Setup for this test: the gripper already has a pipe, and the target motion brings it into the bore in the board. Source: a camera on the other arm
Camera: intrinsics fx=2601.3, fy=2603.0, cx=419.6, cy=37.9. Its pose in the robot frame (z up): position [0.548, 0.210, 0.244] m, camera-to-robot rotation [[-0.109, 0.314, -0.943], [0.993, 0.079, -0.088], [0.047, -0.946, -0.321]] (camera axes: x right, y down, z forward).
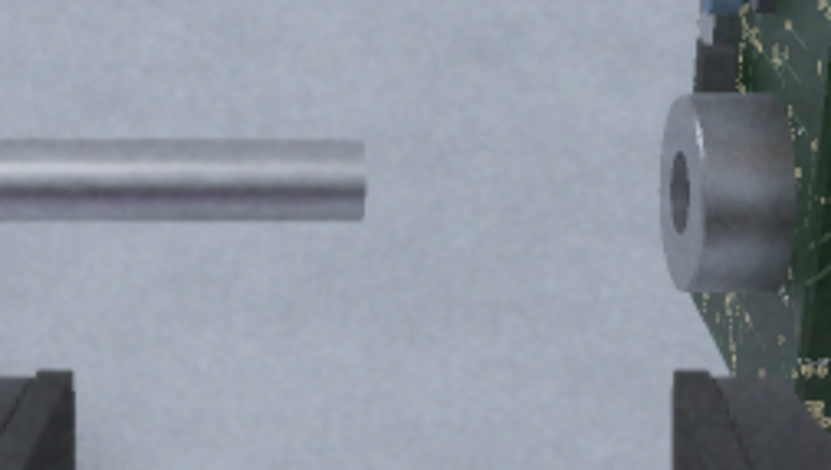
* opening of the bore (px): (679, 193)
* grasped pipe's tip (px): (361, 180)
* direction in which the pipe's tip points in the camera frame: [0.99, 0.01, 0.12]
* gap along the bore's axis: 37.6 mm
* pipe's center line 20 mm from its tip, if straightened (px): (192, 180)
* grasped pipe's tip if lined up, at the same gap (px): (364, 193)
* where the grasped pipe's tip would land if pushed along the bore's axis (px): (673, 180)

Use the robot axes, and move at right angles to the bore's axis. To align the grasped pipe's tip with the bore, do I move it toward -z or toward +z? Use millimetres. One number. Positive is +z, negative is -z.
0.0

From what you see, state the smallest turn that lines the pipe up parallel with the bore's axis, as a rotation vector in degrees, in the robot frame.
[0, 0, 0]

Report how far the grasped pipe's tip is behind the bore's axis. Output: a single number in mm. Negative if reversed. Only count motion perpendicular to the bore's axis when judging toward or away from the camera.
3.6
